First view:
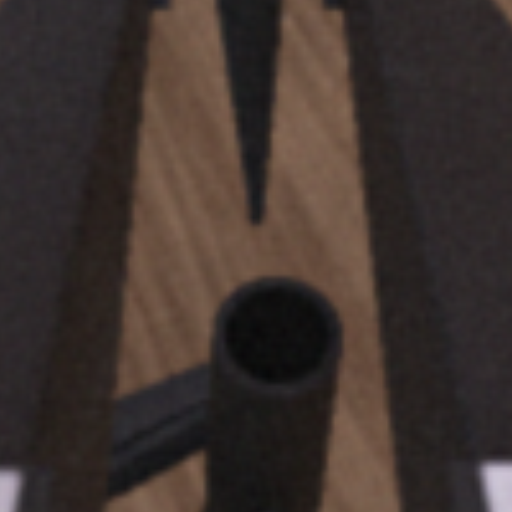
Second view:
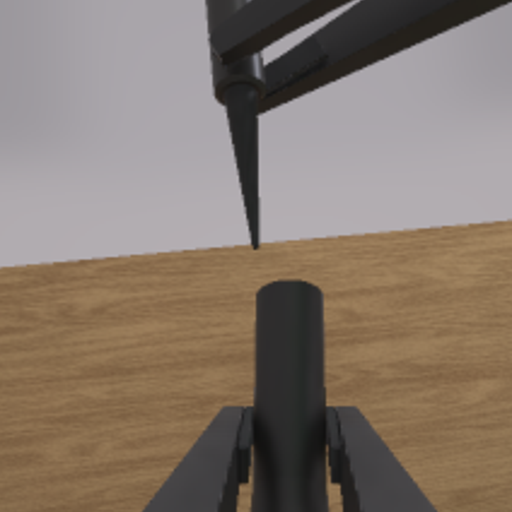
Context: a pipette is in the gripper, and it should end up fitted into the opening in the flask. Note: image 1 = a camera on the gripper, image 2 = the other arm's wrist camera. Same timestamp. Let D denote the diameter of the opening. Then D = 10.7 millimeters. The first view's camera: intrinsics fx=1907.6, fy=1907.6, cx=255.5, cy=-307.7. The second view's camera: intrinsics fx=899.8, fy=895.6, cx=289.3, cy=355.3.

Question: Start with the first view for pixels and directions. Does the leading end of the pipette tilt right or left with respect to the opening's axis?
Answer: right

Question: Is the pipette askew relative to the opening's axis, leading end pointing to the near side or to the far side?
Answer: near side

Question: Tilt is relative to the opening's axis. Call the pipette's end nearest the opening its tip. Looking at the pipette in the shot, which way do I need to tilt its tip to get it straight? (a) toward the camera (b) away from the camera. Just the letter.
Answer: b

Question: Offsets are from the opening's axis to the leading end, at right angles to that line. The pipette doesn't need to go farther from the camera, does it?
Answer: No, it doesn't.
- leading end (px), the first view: (257,219)
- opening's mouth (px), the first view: (277,334)
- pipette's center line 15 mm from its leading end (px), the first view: (253,117)
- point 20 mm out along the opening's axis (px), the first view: (287,222)
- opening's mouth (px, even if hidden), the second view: (289,296)
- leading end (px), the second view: (256,247)
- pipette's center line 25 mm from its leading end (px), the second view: (245,145)
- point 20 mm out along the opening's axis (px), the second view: (289,211)
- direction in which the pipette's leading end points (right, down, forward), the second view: [0.10, 0.92, -0.38]
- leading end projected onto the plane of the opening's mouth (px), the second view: (255,293)
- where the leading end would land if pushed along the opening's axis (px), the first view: (252,277)
